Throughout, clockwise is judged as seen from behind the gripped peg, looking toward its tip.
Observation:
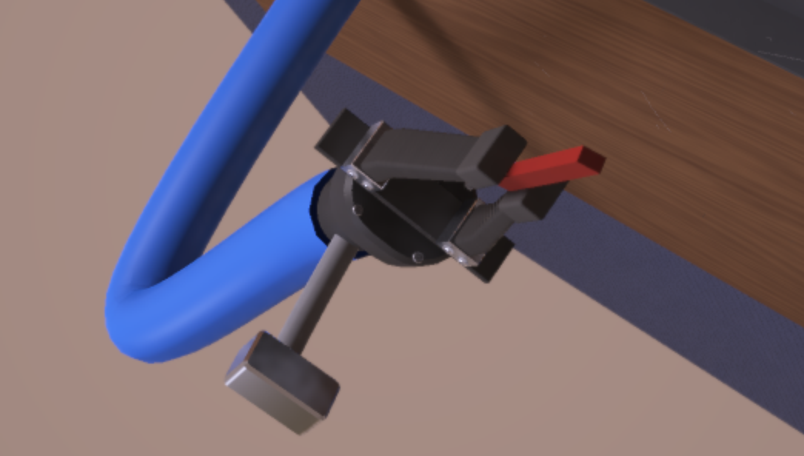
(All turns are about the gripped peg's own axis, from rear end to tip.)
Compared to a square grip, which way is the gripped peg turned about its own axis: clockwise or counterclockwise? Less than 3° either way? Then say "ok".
Clockwise

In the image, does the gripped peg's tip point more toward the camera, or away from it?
Toward
